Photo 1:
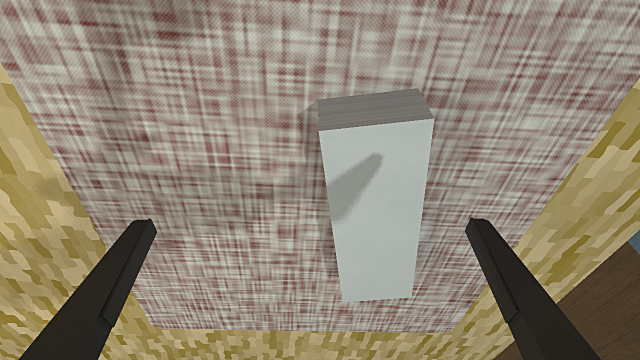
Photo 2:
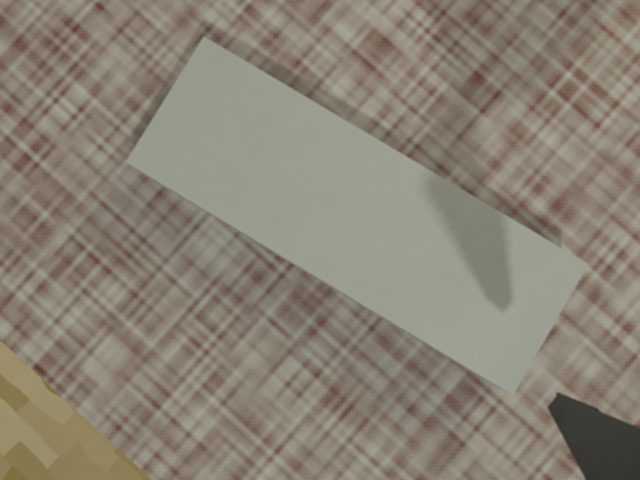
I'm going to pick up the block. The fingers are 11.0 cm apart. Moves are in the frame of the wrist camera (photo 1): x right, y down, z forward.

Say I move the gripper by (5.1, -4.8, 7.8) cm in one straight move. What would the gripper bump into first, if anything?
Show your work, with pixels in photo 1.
Path of the gripper's tip: (312, 224) to (402, 125)
Height above the table: 10.0 cm to 1.0 cm
Nothing is in the way.
Answer: Nothing

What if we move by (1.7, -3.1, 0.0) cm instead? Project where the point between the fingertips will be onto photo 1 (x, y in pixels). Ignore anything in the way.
(361, 136)

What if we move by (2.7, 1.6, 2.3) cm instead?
(378, 255)

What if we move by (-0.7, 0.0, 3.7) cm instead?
(298, 214)

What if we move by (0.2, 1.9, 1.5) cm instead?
(319, 266)

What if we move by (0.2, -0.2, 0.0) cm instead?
(318, 218)

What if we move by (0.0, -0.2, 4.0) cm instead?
(314, 208)

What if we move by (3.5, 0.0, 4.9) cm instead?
(385, 211)

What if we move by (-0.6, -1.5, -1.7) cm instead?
(292, 180)
